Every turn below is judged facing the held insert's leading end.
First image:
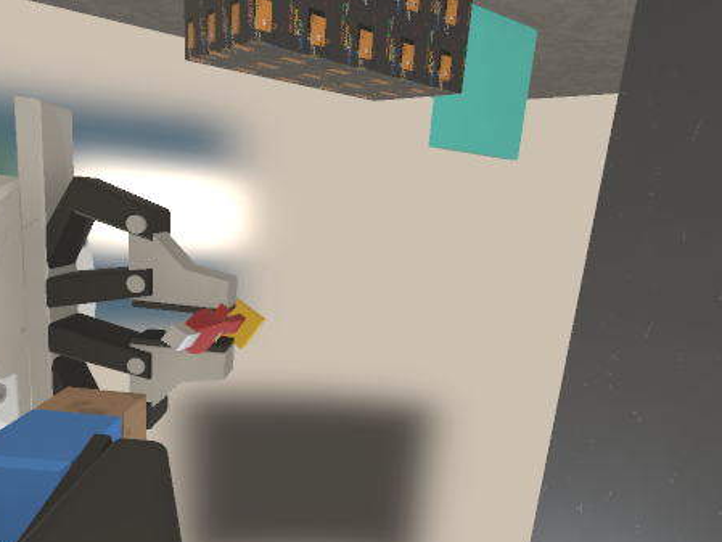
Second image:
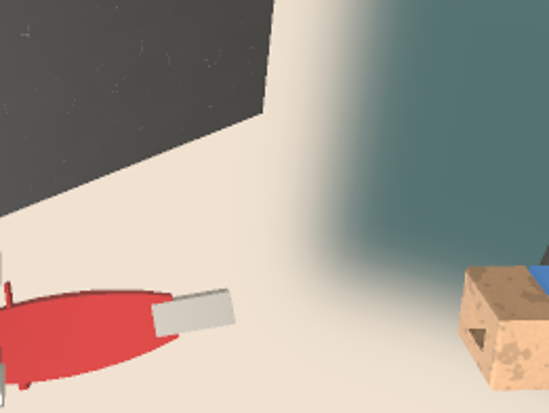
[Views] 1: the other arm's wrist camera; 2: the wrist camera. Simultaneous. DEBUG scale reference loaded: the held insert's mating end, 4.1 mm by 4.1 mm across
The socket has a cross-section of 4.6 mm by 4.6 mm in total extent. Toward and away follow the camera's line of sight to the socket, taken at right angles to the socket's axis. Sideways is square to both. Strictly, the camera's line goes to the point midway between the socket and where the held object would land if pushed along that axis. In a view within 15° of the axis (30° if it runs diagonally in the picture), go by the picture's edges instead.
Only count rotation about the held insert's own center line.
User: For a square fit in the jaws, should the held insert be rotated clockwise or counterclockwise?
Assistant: counterclockwise
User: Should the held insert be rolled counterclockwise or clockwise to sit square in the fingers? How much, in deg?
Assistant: 31° counterclockwise
